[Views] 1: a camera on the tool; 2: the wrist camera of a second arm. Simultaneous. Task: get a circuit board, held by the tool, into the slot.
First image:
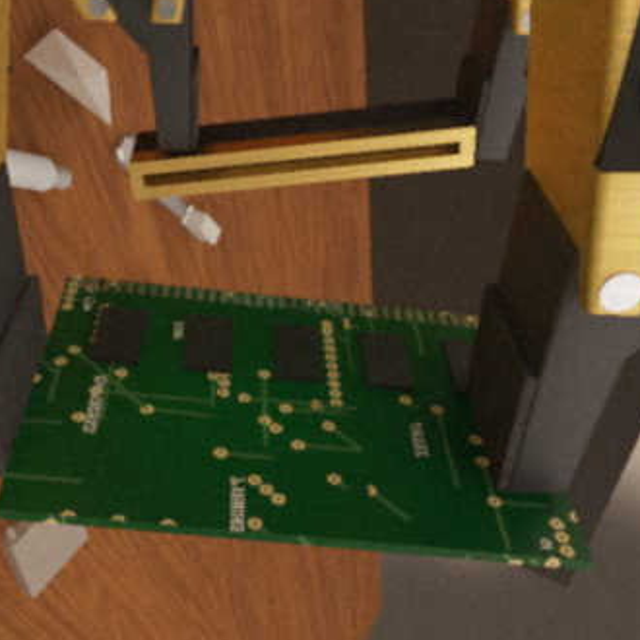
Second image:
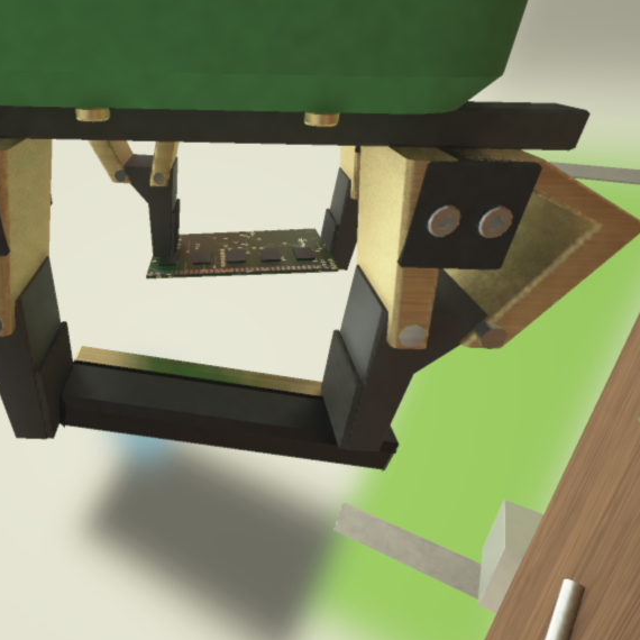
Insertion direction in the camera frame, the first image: [0.01, -0.60, 0.80]
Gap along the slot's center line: 69.6 mm
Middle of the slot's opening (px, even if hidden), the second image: (226, 381)
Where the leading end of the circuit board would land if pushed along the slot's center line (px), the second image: (254, 374)
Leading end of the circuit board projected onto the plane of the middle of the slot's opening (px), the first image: (270, 152)
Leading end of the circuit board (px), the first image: (284, 299)
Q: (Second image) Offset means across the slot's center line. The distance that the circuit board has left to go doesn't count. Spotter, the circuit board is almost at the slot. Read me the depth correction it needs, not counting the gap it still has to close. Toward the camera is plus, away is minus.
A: -1.6 mm
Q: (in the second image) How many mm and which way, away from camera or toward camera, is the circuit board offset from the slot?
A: 1.6 mm toward the camera.
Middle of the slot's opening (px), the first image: (300, 164)
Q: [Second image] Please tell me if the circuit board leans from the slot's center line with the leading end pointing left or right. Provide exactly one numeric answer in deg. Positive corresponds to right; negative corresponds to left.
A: -0.5
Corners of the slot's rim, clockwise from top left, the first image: (142, 174), (461, 141), (460, 154), (144, 187)
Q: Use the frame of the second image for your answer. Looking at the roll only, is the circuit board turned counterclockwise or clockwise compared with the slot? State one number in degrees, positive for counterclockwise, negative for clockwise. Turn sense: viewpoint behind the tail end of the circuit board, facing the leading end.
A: -12.2
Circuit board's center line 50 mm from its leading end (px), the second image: (236, 236)
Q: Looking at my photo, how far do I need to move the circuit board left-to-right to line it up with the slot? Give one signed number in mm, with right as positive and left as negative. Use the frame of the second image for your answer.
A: -7.7 mm
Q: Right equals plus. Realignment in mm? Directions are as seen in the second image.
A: -7.7 mm
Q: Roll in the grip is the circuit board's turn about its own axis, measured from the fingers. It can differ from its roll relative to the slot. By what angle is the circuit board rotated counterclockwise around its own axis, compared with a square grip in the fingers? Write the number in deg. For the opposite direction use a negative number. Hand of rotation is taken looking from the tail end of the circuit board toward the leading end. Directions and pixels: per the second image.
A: -6.1
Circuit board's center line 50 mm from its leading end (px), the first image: (295, 511)
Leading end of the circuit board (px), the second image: (240, 273)
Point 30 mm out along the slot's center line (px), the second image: (224, 329)
